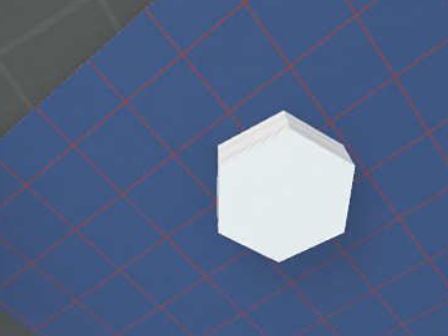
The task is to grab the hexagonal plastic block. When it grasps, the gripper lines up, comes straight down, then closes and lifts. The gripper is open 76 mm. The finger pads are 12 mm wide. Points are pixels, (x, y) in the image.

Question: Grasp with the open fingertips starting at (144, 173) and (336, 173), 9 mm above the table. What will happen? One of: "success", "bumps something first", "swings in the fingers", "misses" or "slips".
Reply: bumps something first
